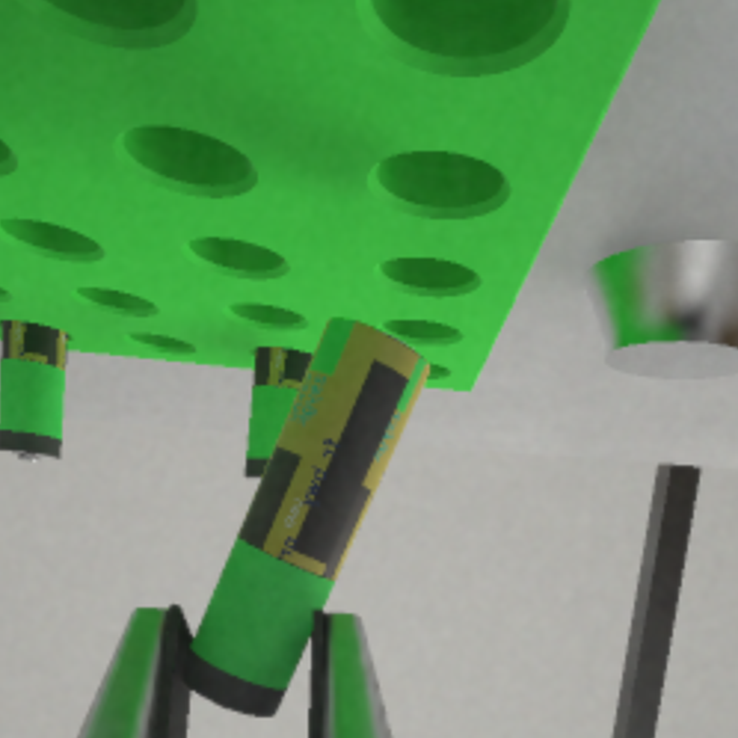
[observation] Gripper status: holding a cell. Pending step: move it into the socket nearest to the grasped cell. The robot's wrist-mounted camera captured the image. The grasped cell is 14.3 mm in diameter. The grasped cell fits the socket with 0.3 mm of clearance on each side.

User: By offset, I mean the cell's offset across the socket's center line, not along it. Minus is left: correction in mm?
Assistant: 5 mm
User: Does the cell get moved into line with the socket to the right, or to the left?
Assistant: right
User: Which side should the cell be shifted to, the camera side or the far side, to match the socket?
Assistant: The camera side, 5 mm.
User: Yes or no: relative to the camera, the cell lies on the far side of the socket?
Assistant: Yes
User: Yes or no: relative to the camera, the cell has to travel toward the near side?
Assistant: Yes
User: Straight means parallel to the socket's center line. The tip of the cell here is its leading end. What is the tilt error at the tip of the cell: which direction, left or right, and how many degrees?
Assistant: Right, 18°
